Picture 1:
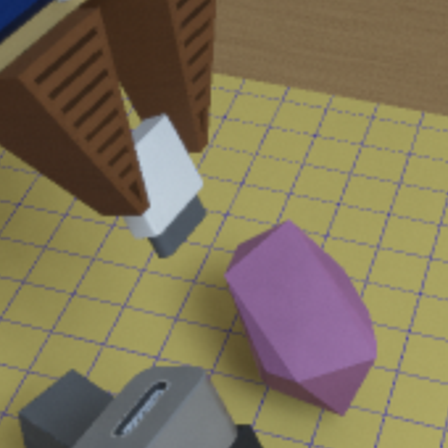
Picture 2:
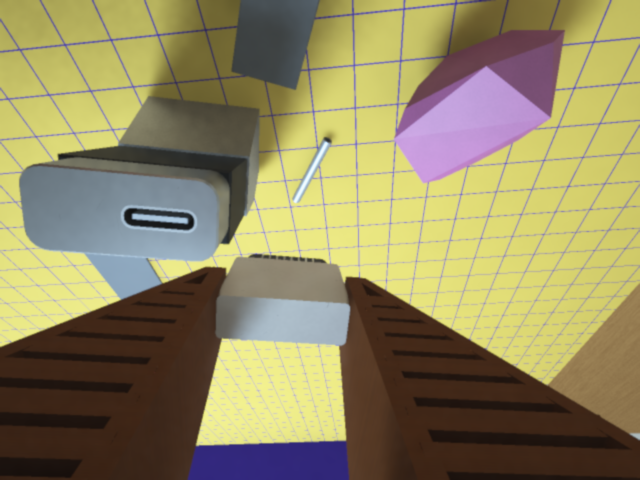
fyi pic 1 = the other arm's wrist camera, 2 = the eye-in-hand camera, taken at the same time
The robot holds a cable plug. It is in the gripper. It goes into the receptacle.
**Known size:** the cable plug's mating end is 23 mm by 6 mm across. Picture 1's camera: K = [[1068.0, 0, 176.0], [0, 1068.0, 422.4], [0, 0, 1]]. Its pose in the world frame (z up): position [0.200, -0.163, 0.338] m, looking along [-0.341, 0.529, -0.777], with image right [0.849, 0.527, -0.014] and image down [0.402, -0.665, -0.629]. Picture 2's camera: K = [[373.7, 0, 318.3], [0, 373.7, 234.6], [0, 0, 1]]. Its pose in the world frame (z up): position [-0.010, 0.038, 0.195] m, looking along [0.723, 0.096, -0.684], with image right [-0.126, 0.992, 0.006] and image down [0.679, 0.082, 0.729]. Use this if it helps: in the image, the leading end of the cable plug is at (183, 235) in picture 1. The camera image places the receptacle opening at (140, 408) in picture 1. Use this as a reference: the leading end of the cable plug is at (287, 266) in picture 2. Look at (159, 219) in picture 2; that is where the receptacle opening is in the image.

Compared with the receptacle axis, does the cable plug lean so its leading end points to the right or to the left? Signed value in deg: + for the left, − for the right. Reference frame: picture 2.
-0.9

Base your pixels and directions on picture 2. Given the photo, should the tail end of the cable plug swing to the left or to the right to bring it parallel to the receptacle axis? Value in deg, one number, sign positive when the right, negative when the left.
0.9

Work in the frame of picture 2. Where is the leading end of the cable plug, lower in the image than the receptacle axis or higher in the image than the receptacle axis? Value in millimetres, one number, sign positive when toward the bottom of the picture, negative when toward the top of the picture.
7.0

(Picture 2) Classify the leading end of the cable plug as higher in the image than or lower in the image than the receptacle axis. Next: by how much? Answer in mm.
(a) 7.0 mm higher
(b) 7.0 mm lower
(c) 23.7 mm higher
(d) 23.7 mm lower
b

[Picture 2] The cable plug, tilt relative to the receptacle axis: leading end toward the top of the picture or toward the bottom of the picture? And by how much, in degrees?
1.4° down

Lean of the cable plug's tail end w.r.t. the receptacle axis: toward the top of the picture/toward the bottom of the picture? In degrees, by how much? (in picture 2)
1.4° up

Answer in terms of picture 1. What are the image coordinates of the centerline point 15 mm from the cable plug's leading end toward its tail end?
(159, 192)

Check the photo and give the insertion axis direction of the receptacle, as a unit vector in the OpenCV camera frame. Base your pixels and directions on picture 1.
[0.44, 0.75, 0.50]

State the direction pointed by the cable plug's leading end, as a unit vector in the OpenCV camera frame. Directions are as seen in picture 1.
[0.47, 0.73, 0.49]

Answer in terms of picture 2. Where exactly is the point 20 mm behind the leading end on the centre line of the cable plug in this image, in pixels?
(284, 296)

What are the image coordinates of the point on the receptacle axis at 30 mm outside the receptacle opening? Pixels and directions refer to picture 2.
(121, 247)

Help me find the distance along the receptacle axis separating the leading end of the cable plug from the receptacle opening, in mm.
28.9

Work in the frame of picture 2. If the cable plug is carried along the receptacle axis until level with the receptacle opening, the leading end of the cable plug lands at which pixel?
(288, 236)

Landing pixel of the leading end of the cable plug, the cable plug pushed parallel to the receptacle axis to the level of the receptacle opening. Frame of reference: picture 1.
(224, 313)

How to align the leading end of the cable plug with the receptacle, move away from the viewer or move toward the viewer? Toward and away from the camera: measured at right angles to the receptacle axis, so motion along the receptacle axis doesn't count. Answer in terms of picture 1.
Toward

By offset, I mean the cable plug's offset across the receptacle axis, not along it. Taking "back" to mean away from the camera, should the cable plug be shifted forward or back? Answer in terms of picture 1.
forward
